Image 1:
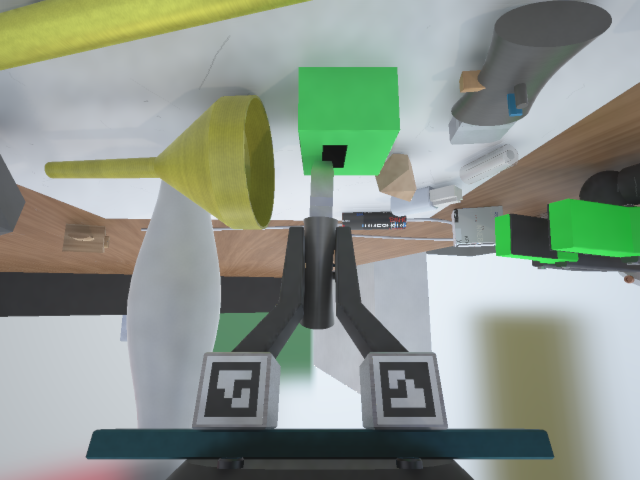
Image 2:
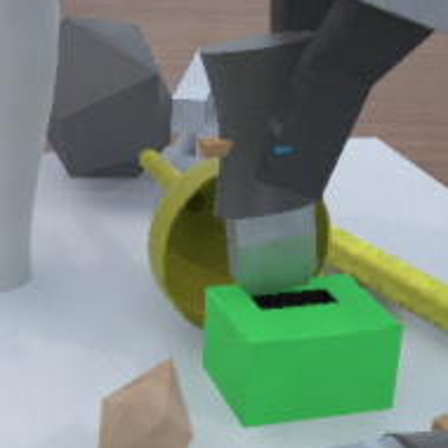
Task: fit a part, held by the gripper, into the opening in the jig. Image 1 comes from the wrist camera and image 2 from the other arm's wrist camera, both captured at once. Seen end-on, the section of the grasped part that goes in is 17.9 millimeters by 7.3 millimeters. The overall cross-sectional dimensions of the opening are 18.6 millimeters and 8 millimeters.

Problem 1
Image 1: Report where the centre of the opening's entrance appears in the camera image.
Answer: (333, 157)

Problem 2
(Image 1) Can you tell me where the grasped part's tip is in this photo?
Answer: (322, 166)

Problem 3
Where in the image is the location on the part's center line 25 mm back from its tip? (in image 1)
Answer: (320, 238)

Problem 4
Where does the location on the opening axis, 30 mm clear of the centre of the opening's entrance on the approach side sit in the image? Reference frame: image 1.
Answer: (334, 244)

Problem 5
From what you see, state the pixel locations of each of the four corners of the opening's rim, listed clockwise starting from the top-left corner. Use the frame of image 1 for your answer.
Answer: (322, 145), (347, 145), (343, 168), (321, 168)

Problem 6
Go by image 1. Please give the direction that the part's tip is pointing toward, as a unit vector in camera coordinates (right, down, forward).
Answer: [0.04, -1.00, 0.05]

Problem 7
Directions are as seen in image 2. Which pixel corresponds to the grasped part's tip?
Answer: (274, 286)

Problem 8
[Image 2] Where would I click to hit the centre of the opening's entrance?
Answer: (293, 299)

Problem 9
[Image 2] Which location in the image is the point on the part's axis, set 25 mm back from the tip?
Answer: (267, 178)

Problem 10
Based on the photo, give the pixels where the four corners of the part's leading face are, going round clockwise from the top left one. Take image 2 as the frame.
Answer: (240, 287), (298, 275), (308, 284), (249, 297)

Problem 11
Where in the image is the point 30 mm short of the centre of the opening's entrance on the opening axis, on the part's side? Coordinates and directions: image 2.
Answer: (304, 168)

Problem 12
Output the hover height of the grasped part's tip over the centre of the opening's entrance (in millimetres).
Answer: 1.9

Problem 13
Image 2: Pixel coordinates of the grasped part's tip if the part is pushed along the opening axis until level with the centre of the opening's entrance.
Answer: (273, 293)

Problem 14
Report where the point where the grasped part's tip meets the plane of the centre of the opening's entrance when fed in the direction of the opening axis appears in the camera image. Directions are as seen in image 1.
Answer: (322, 161)

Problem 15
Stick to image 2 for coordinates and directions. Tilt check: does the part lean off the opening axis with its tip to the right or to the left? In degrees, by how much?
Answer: 7° right

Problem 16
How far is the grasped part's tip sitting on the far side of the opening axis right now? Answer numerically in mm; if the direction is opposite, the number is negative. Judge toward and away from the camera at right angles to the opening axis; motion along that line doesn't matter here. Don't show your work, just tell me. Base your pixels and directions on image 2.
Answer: +2.1

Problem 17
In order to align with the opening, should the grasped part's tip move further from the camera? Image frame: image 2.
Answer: no

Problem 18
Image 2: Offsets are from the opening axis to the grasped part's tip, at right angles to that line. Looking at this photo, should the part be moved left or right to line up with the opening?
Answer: It should be moved right.

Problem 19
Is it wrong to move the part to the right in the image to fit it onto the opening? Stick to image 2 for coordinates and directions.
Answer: No

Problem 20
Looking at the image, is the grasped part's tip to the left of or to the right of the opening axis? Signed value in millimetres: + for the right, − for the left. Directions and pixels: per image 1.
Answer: -3.8

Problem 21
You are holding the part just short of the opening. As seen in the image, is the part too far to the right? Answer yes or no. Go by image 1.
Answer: No

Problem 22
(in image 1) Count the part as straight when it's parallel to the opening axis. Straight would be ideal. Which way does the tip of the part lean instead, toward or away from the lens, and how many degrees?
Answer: Toward the lens, 7°

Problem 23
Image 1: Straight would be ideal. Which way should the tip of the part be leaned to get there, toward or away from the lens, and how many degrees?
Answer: Away from the lens, 7°
